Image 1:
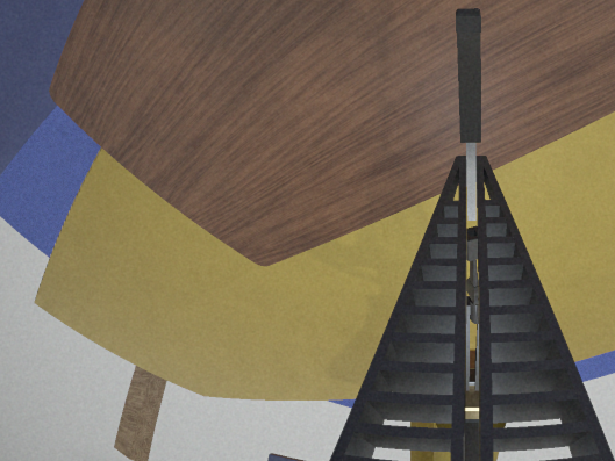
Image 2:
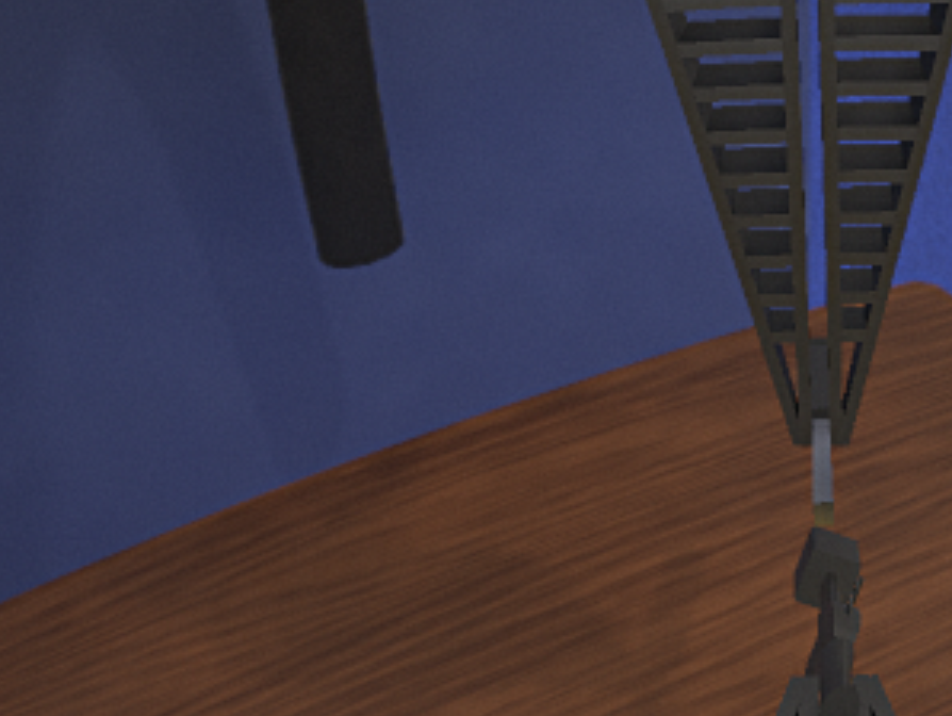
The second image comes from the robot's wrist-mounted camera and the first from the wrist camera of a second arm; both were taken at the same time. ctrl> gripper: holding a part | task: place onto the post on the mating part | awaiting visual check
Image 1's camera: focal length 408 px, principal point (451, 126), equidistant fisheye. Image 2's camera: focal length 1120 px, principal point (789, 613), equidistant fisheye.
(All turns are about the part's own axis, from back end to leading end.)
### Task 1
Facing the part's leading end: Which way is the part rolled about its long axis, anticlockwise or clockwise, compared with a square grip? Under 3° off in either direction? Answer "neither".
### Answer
anticlockwise
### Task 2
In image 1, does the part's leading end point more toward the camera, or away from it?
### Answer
toward
